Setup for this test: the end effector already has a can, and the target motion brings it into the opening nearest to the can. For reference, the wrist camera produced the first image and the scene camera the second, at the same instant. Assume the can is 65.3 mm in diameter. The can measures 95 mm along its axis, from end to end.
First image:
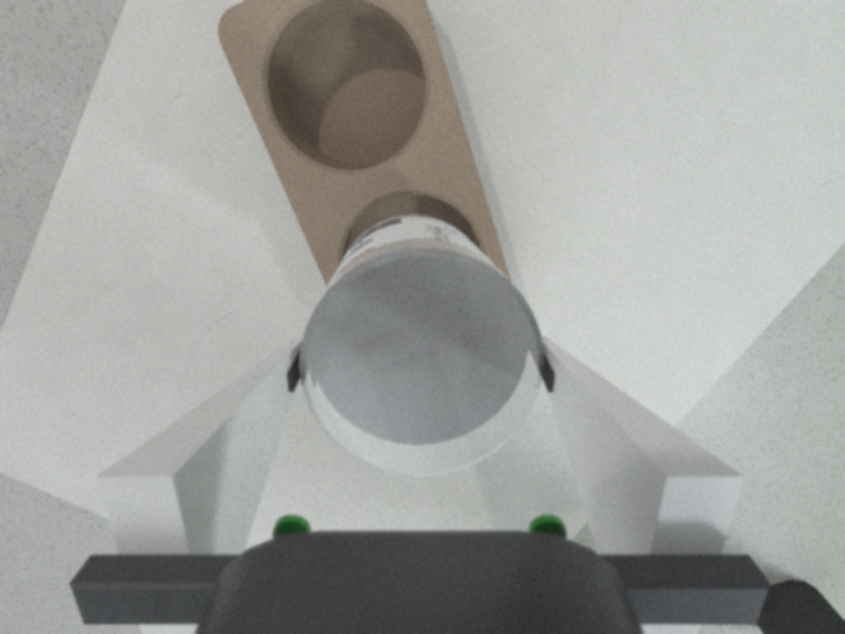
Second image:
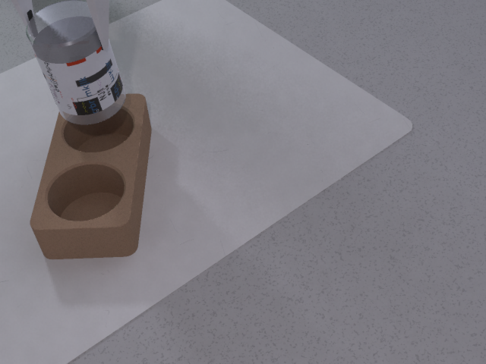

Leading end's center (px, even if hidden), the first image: (412, 289)
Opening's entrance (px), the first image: (412, 266)
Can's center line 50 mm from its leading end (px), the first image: (417, 322)
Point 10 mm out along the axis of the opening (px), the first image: (412, 271)
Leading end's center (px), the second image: (92, 101)
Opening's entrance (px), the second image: (98, 126)
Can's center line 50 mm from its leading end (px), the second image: (77, 61)
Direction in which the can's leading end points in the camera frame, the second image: [0.10, 0.64, 0.77]
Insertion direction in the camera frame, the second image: [0.04, 0.68, 0.73]
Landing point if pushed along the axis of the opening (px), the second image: (99, 124)
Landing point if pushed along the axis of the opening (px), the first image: (413, 271)

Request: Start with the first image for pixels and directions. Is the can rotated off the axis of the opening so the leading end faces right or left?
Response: Left

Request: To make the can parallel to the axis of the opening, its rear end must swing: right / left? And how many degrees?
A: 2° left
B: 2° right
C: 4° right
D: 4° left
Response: A

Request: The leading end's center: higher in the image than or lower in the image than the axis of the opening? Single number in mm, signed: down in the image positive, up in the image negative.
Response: 2.5

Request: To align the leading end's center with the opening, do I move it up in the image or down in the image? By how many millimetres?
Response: Up, 2.5 mm

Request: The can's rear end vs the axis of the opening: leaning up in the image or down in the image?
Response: Up

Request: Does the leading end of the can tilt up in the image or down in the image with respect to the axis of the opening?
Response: Down

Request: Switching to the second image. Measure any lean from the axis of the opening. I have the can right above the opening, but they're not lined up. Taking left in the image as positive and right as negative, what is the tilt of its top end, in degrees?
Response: 4°
